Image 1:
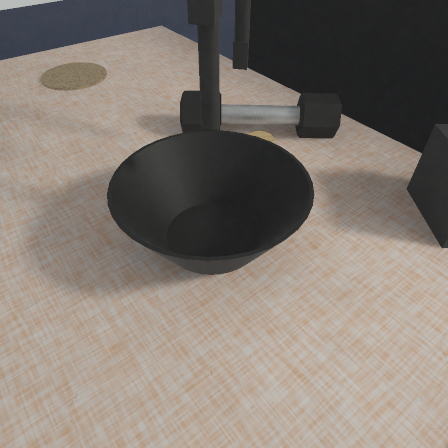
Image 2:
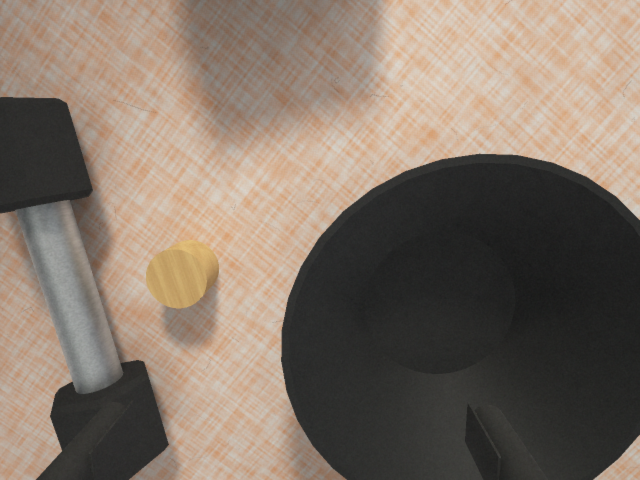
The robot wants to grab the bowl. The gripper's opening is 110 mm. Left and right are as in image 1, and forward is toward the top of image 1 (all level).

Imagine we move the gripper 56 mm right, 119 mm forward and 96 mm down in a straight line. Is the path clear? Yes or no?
No
